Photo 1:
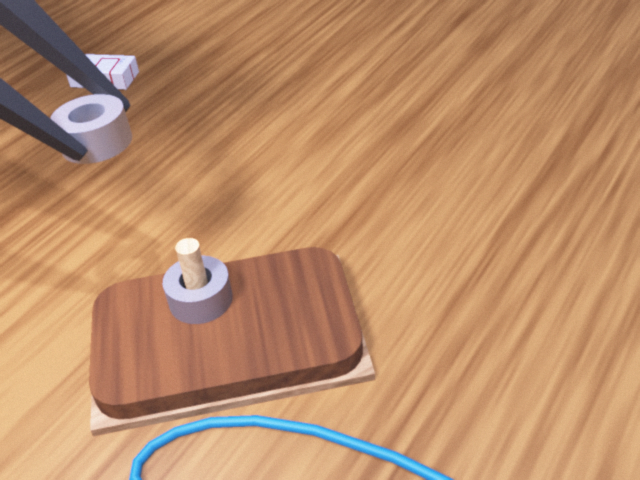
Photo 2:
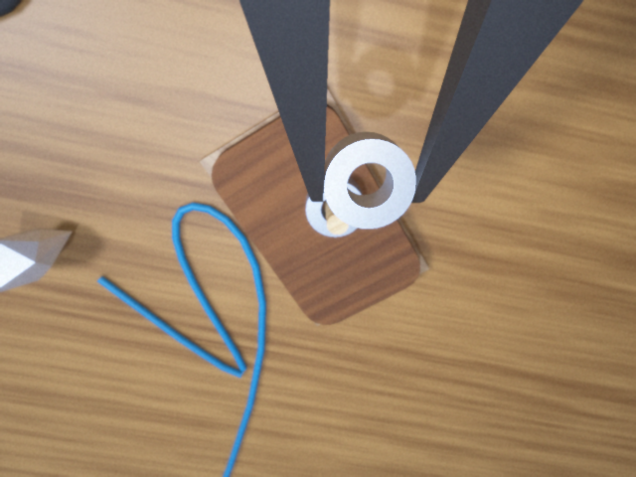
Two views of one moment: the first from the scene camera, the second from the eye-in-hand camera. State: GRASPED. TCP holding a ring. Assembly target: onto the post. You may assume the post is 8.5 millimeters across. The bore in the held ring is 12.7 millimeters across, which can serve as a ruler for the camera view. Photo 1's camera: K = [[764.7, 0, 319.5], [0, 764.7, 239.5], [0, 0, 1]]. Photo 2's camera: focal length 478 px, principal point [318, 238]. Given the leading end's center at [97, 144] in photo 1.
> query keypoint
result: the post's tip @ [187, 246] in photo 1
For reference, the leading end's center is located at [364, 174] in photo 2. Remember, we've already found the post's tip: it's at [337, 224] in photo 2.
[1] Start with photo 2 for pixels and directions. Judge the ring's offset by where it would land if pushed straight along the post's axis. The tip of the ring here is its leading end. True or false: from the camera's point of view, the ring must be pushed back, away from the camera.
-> True
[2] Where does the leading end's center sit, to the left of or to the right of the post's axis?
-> right
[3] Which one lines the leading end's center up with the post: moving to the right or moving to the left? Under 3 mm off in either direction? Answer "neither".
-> left
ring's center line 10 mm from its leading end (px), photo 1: [88, 119]
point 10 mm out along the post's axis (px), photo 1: [181, 225]
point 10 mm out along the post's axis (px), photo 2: [338, 234]
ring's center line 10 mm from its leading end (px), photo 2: [369, 183]
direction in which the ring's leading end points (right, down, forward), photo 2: [-0.03, -0.37, 0.93]
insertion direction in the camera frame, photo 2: [-0.01, -0.41, 0.91]
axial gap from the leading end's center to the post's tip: 0.0361 m
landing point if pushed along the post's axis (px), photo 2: [354, 146]
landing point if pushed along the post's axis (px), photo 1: [122, 221]
